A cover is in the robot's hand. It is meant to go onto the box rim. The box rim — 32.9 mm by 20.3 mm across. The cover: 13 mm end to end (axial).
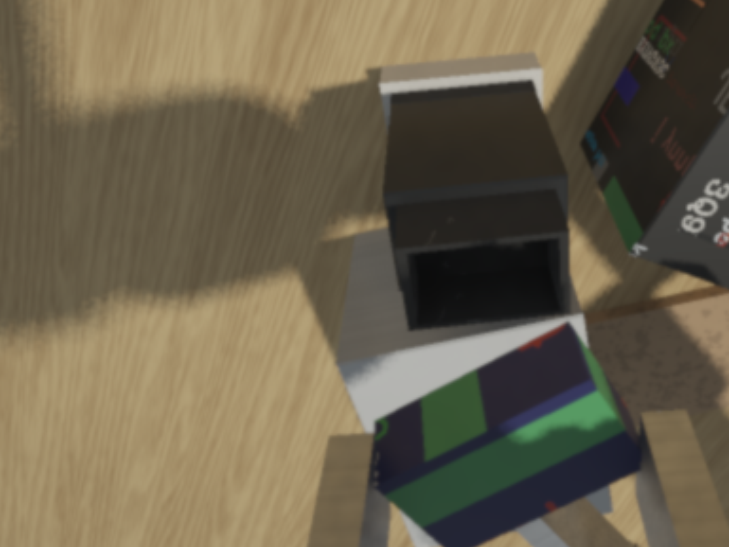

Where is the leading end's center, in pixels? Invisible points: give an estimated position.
(503, 411)

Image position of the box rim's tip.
(486, 283)

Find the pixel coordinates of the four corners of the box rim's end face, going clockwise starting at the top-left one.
(394, 249), (570, 231), (570, 313), (408, 331)

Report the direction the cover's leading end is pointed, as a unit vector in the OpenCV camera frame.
[-0.13, -0.51, 0.85]

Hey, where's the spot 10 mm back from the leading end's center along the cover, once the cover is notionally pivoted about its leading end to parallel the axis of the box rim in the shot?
(510, 461)

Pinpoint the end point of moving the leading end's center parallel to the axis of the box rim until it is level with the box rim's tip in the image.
(490, 311)

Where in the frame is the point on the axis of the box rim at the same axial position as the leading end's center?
(499, 380)

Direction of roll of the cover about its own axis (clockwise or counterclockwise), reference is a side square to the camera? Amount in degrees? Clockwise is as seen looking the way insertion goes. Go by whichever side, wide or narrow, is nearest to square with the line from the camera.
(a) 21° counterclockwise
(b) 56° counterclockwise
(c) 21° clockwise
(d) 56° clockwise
a

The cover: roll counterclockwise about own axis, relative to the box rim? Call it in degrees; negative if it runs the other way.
25

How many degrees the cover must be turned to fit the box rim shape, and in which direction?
25° clockwise

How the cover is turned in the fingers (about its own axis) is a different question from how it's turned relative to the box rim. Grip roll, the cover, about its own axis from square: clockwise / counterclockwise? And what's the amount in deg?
Counterclockwise, 25°

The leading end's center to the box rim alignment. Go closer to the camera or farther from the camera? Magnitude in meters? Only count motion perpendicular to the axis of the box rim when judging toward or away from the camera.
Closer, 0.0072 m

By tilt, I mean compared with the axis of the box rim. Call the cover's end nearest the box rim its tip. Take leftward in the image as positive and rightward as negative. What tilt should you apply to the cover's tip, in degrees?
-3°

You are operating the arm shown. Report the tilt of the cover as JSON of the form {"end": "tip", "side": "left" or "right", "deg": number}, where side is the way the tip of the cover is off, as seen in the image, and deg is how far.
{"end": "tip", "side": "left", "deg": 3}

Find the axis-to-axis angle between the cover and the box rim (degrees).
3°
